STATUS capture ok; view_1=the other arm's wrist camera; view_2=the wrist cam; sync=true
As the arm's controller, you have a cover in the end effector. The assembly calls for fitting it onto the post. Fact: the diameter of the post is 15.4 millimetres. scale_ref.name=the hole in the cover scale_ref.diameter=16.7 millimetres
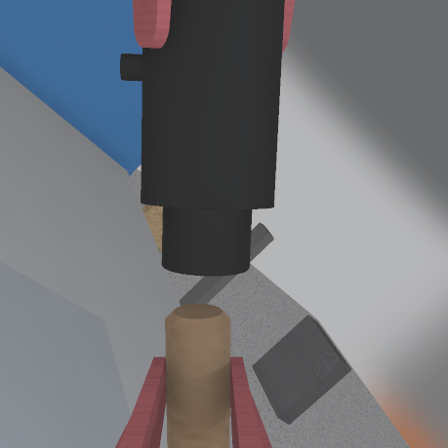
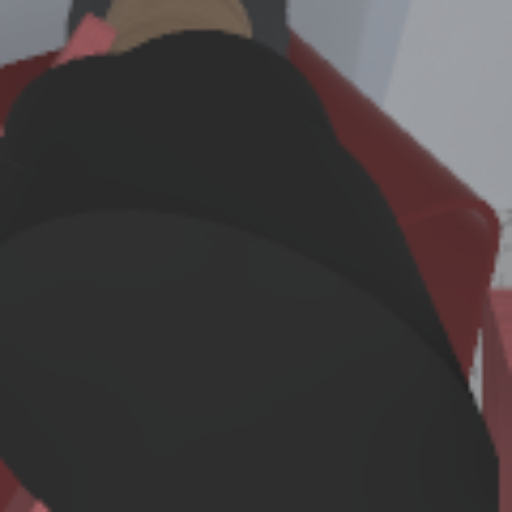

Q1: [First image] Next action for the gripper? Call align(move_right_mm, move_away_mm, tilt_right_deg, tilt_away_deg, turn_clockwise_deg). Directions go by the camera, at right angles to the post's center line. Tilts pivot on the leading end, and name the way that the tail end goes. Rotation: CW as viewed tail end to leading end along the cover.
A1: align(-1.9, -4.5, -2, -2, 0)
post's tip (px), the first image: [197, 311]
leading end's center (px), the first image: [205, 266]
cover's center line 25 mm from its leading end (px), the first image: [209, 161]
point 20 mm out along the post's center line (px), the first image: [197, 227]
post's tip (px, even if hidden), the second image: [154, 171]
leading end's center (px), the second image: [200, 163]
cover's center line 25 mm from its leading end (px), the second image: [210, 246]
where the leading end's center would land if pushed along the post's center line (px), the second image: [203, 135]
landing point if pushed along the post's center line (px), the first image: [205, 305]

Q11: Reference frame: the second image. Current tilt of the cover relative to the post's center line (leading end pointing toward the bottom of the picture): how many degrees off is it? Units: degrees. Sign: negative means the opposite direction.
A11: +1

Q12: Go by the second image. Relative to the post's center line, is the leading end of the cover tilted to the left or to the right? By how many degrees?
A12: 3° left
